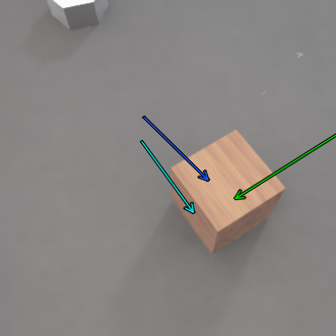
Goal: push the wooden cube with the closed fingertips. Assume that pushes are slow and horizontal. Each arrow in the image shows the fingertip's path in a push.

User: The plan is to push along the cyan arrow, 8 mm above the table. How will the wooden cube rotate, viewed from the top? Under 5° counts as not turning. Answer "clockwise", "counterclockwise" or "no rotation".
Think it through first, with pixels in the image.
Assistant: The push goes from (141, 141) to (193, 212).
In the image, it goes mostly down.
The center of mass is at (223, 194). Projected to the push's height, it's at (221, 202).
The push's line passes left of the center of mass.
Pushing down, left of the center of mass, turns it counterclockwise.
Answer: counterclockwise
